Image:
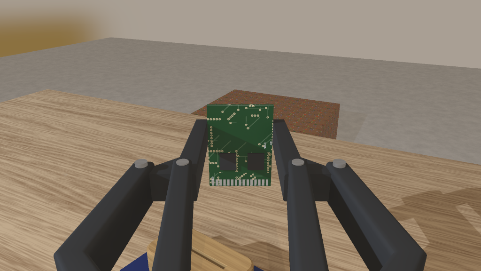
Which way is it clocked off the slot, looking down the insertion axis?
Counterclockwise
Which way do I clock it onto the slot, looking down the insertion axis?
Clockwise
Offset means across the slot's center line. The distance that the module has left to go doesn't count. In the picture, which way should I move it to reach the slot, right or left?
left
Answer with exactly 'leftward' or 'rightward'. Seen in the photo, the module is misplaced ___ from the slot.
rightward
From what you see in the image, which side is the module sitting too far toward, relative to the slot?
The right
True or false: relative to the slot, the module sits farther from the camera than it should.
True
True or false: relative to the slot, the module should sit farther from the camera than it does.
False
